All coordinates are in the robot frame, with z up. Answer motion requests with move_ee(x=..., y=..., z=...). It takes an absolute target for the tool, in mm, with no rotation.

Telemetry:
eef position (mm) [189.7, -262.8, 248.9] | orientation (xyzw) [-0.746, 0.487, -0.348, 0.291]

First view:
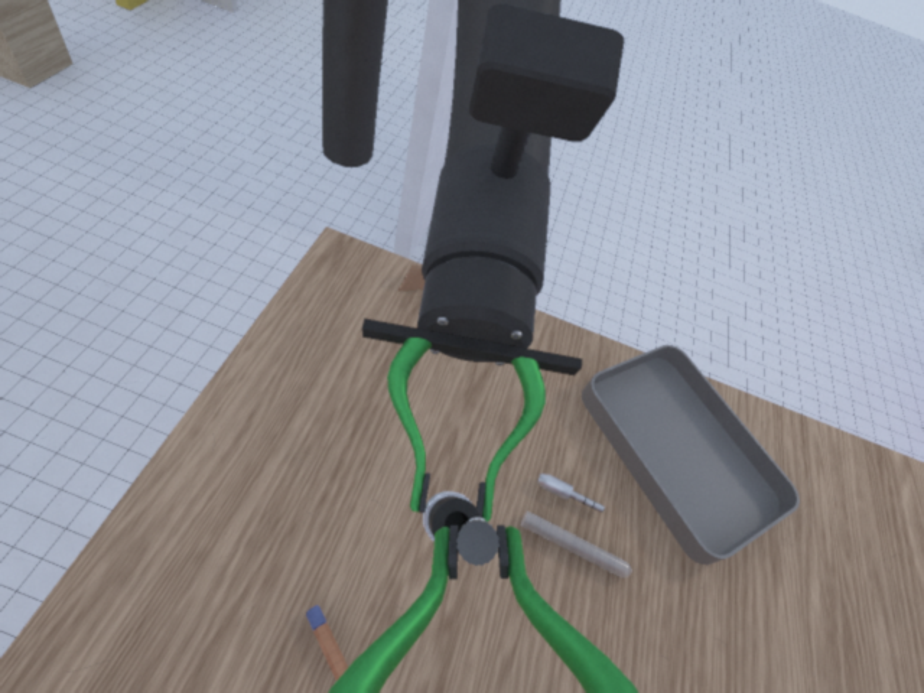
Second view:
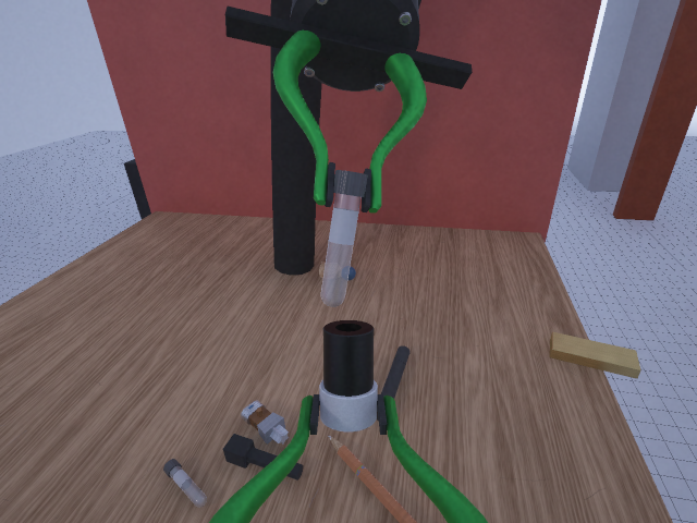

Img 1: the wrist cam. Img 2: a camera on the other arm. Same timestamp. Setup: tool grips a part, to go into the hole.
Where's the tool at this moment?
[189.7, -262.8, 248.9]
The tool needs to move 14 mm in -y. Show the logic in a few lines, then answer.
Now at [189.7, -262.8, 248.9]
Move by [0.0, -14.0, 0.0]
x: 189.7 + 0.0 = 189.7
y: -262.8 - 14.0 = -276.8
z: 248.9 + 0.0 = 248.9
=> move_ee(x=189.7, y=-276.8, z=248.9)
